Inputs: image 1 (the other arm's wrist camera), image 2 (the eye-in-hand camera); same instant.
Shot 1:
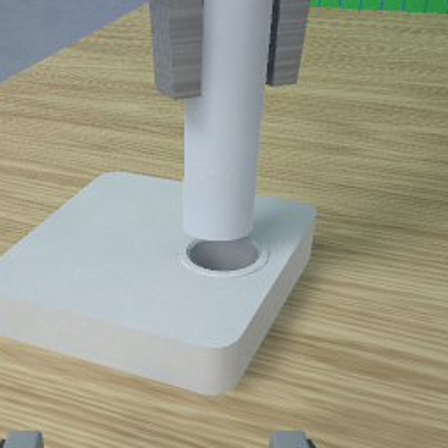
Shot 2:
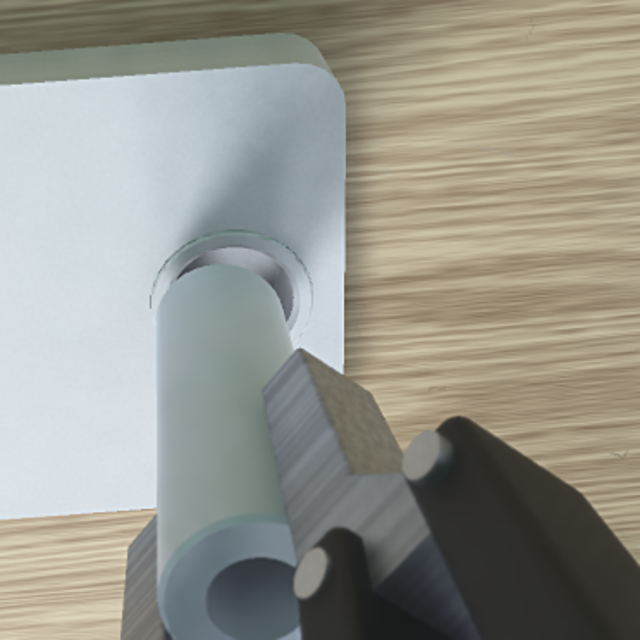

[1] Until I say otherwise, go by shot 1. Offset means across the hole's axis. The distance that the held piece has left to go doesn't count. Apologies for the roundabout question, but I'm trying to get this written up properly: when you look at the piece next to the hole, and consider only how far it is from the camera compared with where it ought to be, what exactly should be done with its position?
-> Move it closer to the camera
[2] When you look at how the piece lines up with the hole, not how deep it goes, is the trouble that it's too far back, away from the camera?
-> Yes
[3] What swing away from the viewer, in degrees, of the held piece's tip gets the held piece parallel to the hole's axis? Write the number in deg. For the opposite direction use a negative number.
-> 5
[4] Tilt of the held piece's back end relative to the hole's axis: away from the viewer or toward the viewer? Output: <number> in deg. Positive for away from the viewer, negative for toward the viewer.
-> 5
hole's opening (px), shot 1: x=223, y=250
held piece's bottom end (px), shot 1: x=217, y=226
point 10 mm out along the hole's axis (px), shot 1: x=224, y=222
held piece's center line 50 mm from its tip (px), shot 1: x=227, y=47
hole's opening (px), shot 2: x=232, y=305
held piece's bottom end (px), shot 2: x=219, y=322
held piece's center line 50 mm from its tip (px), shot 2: x=247, y=519
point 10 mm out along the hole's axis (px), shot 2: x=237, y=336
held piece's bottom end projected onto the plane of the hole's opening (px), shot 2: x=216, y=299
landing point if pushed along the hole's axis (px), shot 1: x=217, y=247
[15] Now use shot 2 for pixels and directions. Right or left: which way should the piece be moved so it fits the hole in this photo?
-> right
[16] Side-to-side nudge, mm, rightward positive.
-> 2.7 mm
